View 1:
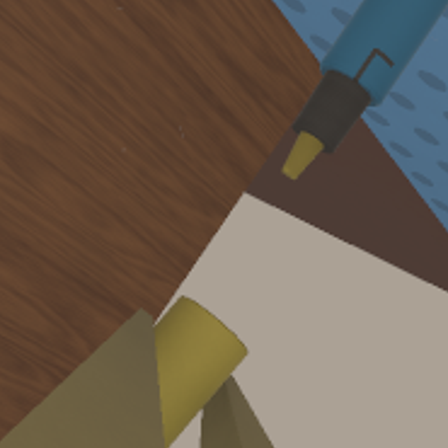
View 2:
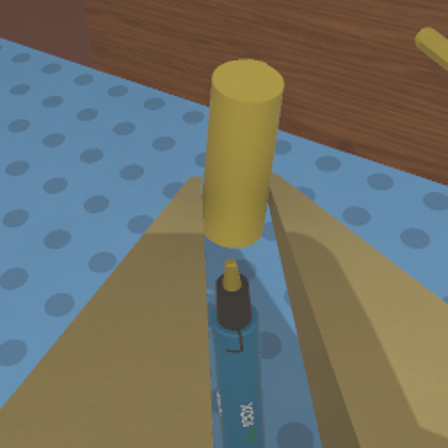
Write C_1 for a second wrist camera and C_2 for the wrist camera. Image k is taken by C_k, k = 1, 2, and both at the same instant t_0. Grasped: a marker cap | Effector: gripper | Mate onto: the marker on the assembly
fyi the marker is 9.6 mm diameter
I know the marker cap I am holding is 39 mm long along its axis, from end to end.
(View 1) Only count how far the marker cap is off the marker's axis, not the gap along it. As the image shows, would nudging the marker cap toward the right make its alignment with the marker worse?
Yes

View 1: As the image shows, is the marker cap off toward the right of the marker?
Yes

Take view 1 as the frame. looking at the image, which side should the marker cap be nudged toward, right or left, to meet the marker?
left

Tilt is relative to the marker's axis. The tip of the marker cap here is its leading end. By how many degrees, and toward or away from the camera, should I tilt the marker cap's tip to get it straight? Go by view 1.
6 degrees, toward the camera.

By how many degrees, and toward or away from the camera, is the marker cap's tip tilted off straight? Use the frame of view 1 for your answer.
6 degrees, away from the camera.

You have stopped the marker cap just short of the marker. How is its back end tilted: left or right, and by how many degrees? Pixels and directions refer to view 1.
Left, 6°

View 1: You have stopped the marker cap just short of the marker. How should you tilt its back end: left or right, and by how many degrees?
Right, 6°

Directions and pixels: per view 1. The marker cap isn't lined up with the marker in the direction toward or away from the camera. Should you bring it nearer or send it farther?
Farther

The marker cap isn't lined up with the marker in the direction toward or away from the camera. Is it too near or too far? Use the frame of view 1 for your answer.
Too near

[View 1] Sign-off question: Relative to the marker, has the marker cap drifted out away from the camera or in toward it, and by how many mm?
In toward the camera, 18.0 mm
